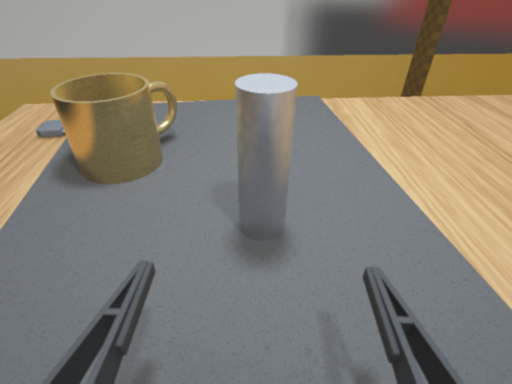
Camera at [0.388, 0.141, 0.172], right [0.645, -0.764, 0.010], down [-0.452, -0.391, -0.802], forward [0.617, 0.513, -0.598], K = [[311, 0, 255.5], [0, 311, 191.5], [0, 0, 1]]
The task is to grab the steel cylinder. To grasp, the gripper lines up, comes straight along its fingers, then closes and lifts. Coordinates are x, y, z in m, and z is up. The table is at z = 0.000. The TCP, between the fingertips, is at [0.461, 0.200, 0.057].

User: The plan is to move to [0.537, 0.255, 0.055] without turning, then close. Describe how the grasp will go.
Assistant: It's held firmly, and lifts cleanly.

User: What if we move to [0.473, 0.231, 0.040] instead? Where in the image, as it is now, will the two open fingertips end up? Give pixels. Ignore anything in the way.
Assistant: [146, 246] and [316, 250]

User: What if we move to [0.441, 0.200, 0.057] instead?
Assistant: [113, 295] and [342, 301]

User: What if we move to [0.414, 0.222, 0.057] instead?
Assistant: [25, 307] and [262, 314]

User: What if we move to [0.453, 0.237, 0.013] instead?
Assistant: [120, 291] and [283, 296]

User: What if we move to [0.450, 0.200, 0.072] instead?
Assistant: [125, 257] and [360, 263]

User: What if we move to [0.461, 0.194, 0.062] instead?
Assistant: [161, 265] and [380, 271]

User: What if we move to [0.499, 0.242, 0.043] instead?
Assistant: [170, 211] and [322, 214]
